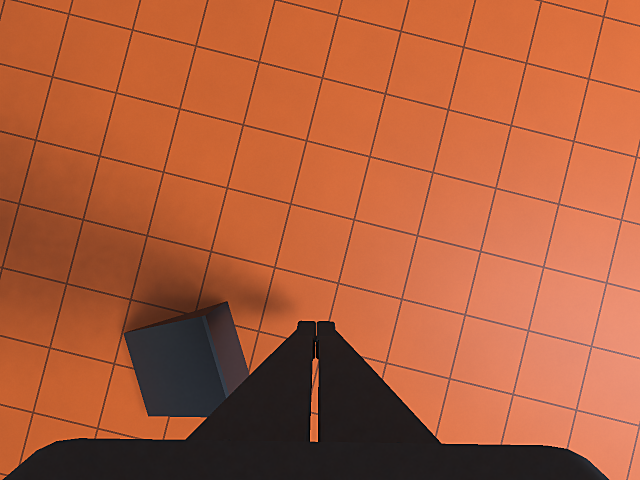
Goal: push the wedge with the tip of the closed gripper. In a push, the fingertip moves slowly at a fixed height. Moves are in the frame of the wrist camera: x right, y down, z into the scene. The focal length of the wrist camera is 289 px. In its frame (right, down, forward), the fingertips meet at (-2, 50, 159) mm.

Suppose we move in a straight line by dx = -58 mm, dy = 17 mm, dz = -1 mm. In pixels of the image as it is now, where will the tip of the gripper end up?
(210, 362)

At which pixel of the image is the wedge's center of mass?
(195, 360)

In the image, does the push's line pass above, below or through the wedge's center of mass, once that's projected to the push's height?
Through it

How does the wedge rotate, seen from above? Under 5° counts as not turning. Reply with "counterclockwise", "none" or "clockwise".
none
